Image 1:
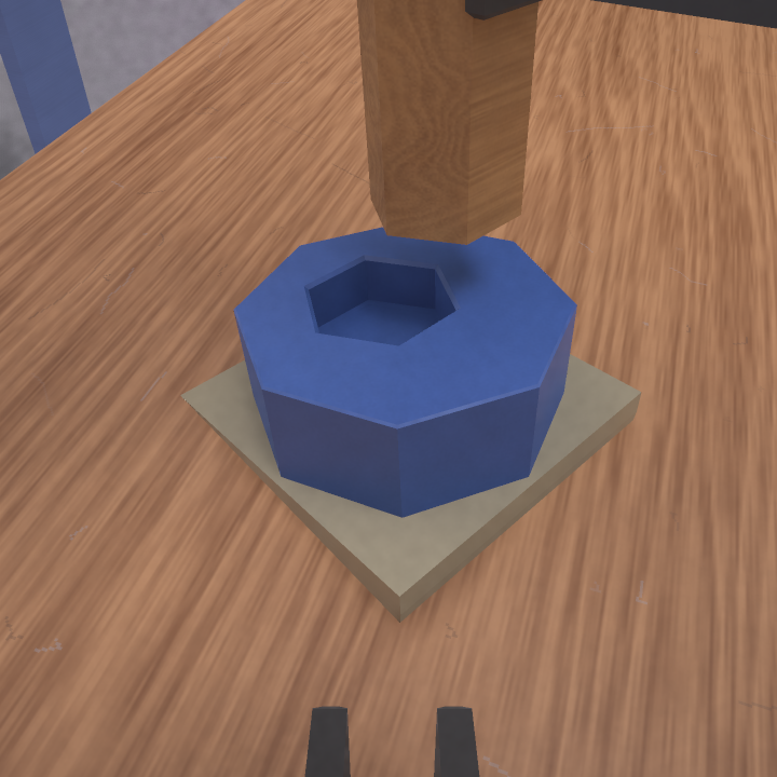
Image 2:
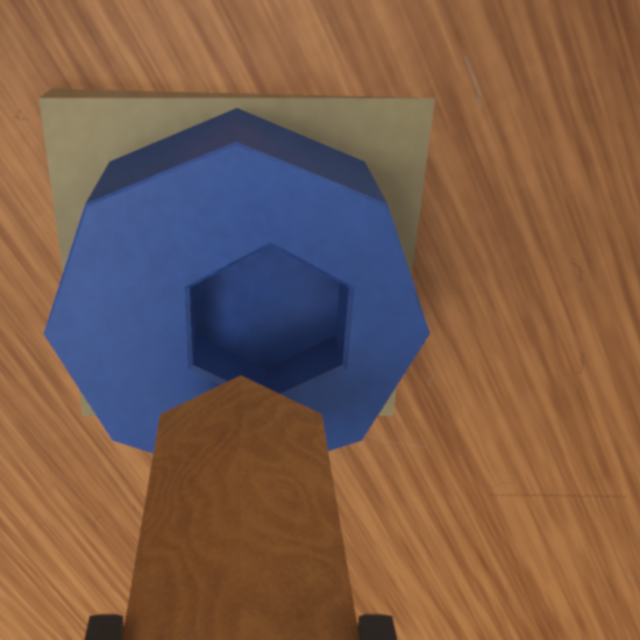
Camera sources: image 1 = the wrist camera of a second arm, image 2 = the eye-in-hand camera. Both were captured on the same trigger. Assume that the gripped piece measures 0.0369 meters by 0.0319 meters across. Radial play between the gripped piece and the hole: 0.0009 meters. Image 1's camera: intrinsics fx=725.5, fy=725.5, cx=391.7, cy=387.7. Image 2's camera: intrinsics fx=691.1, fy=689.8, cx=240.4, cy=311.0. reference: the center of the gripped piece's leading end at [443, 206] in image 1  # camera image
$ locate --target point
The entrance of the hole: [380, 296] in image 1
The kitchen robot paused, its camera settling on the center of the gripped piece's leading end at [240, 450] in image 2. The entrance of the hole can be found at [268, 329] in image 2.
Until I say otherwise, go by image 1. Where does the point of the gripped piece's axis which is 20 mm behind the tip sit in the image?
[444, 123]
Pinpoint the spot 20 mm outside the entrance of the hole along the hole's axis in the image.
[375, 225]
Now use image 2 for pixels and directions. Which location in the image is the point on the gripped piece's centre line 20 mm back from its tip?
[240, 524]
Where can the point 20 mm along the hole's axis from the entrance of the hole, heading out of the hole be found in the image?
[272, 382]
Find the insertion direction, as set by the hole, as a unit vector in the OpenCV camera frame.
[0.00, -0.48, 0.88]
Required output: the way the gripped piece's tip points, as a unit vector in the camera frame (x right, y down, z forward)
[0.00, -0.48, 0.88]
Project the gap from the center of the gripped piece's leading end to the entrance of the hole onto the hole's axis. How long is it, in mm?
20.4 mm
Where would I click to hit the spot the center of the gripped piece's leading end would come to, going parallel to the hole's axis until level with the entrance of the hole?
[240, 392]
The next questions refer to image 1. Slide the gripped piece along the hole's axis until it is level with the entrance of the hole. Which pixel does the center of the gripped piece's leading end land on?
[443, 279]
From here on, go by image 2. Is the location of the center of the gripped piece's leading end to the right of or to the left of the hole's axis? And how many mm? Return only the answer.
6.6 mm left
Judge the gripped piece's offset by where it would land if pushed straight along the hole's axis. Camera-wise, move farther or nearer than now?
Nearer
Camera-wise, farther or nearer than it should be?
Farther
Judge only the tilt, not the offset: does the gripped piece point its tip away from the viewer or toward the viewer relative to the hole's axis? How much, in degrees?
0.0°
